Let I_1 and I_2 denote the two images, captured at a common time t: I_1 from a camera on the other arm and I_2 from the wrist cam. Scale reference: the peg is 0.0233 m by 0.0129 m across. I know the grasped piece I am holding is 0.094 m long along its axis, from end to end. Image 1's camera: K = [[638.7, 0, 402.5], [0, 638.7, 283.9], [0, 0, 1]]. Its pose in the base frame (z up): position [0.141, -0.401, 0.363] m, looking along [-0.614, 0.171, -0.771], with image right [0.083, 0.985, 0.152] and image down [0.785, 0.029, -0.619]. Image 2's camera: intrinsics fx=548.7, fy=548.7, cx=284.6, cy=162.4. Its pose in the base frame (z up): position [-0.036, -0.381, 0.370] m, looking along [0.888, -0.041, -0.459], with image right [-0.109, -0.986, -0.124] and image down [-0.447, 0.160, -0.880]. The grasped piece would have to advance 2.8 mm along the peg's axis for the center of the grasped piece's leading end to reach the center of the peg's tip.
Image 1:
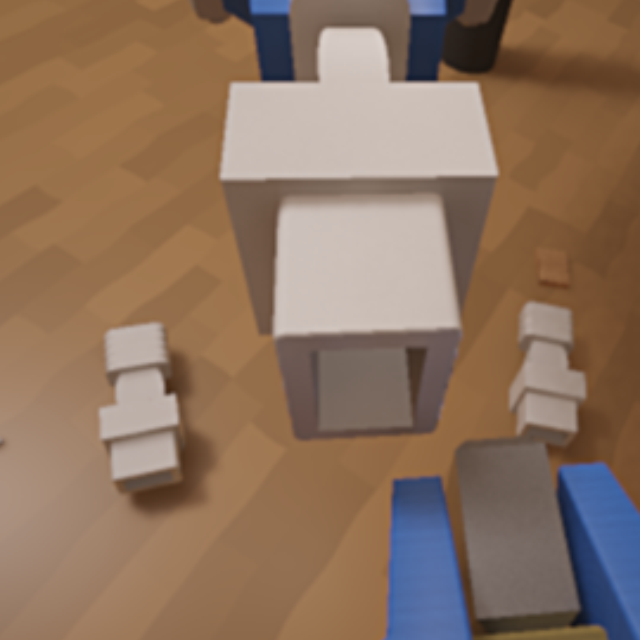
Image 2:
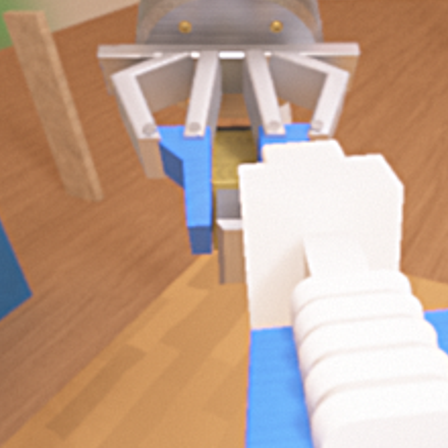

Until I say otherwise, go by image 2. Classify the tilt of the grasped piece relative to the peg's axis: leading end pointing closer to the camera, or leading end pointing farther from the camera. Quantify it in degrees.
0.0°
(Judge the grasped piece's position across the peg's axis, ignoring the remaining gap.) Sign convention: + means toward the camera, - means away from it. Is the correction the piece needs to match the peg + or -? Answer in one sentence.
The correction is -.
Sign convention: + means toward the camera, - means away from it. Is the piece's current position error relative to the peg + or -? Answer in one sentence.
The error is +.
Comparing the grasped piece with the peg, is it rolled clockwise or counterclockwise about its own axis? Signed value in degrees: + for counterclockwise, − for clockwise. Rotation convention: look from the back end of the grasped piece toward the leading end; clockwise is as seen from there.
2.8
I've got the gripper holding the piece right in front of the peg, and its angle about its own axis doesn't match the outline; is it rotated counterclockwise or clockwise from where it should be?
It's rotated 2.8° counterclockwise from where it should be.
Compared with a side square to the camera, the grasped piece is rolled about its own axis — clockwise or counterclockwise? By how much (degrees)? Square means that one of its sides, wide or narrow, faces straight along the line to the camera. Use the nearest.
13.7° clockwise
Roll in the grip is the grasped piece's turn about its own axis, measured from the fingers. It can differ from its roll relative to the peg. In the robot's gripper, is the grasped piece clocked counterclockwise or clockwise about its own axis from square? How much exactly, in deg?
0.0°
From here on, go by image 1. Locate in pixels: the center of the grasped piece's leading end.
(367, 393)
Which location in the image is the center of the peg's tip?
(487, 460)
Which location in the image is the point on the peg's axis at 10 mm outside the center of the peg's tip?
(478, 401)
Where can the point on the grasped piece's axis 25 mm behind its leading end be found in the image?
(359, 243)
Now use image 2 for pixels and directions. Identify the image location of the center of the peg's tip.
(239, 256)
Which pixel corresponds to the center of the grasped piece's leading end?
(301, 193)
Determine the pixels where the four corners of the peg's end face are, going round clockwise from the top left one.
(223, 229), (253, 228), (253, 281), (225, 283)
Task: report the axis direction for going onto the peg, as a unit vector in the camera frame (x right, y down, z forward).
[-0.11, -0.39, 0.92]
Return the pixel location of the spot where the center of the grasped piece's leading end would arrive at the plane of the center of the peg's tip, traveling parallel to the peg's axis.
(299, 189)
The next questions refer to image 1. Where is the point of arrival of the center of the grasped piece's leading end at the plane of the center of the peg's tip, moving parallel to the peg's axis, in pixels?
(368, 413)
